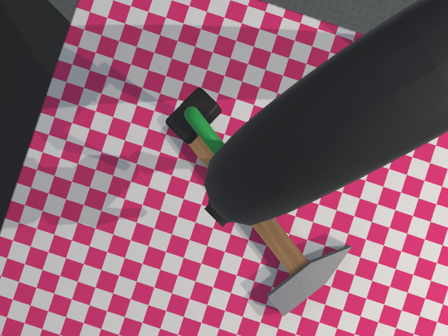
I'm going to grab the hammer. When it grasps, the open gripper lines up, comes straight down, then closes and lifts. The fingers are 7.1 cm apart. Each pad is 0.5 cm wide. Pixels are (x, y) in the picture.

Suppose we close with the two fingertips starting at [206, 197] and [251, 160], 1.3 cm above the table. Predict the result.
It swings in the fingers, since they grip too far from its center of mass.
